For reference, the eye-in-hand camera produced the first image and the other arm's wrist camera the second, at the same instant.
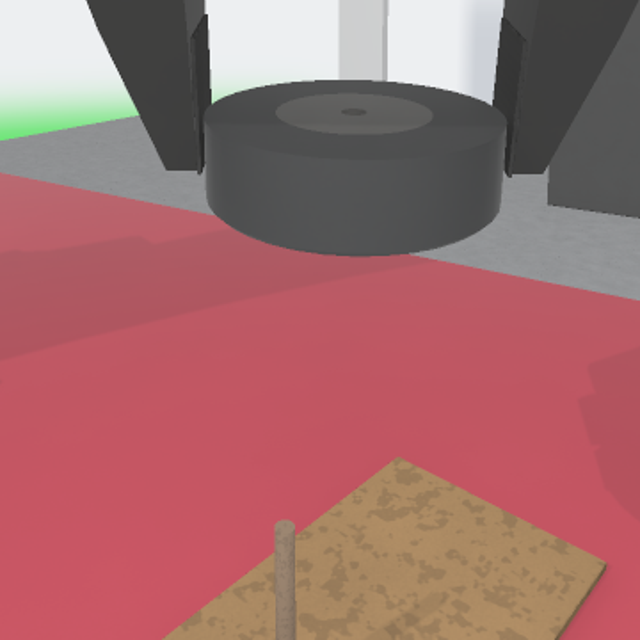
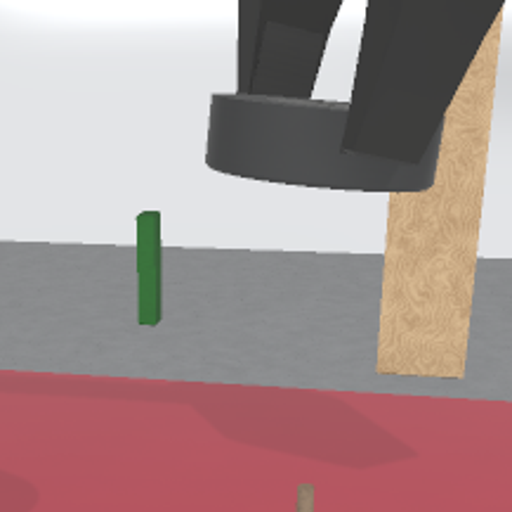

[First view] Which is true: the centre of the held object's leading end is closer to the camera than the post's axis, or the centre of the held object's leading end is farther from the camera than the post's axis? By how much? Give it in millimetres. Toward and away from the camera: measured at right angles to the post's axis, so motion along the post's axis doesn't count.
closer, 5 mm
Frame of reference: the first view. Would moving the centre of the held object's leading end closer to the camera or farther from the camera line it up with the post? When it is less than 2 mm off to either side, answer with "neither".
farther
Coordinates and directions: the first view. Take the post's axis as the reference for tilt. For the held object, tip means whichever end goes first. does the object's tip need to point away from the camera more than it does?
no
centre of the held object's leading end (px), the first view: [352, 194]
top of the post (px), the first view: [284, 526]
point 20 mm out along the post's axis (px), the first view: [283, 421]
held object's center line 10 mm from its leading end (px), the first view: [353, 132]
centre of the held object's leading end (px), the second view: [317, 176]
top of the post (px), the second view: [305, 486]
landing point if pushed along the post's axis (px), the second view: [304, 465]
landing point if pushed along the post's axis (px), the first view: [350, 547]
